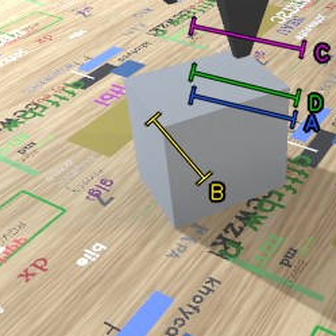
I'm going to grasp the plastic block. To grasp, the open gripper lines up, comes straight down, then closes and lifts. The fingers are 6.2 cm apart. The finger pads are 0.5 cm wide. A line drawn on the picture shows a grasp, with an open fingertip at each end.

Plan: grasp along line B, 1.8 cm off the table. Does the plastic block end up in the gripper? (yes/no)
no
